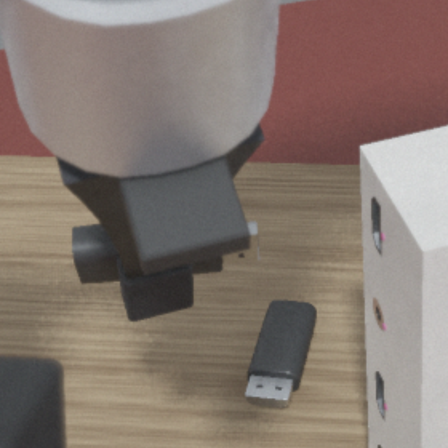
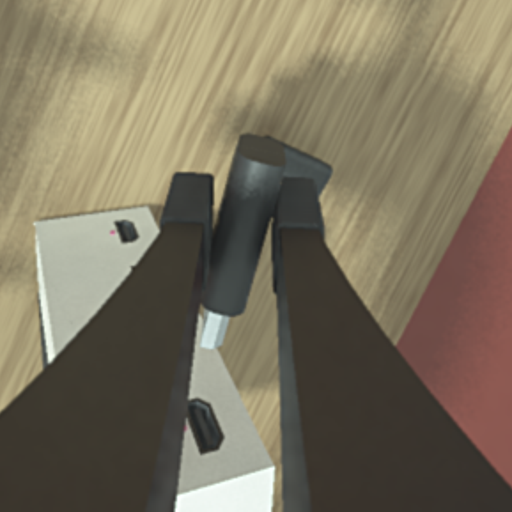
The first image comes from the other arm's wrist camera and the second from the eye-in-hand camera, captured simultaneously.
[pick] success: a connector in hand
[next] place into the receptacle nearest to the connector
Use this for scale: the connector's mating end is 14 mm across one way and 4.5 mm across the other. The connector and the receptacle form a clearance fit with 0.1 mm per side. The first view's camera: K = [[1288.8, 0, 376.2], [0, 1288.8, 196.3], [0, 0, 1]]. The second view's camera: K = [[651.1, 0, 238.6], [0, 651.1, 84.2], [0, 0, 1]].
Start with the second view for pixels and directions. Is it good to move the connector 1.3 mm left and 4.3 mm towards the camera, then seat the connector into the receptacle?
Not yet. That move goes the wrong way. Swing the connector's back end 12.0 degrees left and 3.5 degrees towards the camera, pivoting on its tip. Twist it 22.1 degrees counterclockwise, as seen from its back end. Shift the connector 1.3 mm left and 4.3 mm away from the camera. Then guide it straight in.
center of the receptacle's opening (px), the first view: [376, 224]
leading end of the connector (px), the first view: [258, 239]
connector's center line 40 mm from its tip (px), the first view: [87, 254]
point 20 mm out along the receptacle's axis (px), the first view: [298, 243]
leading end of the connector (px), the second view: [212, 329]
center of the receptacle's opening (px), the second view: [203, 423]
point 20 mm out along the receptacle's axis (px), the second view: [205, 353]
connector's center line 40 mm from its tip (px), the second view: [258, 159]
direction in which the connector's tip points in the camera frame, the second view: [-0.24, 0.94, 0.23]
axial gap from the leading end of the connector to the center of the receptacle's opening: 29.9 mm
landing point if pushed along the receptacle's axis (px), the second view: [208, 438]
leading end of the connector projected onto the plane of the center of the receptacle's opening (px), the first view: [376, 210]
